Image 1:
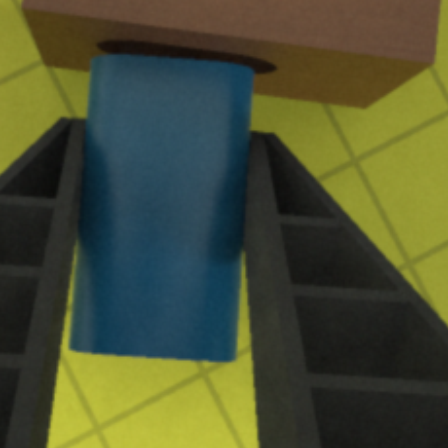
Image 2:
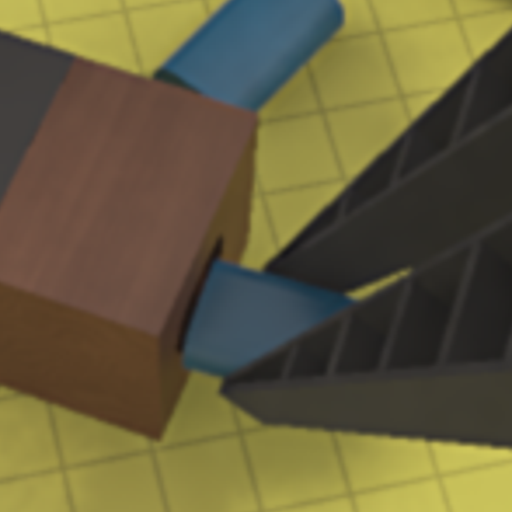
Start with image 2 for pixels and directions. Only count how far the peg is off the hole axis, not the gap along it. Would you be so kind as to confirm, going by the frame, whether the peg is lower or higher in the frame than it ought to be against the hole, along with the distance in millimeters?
Lower, 2.7 mm
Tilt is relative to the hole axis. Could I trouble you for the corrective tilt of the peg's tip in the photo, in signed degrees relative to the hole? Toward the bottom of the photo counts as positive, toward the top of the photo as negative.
-3°
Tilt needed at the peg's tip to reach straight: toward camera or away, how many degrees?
Away, 2°
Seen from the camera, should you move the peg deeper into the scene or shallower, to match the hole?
Shallower
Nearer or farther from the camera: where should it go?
nearer
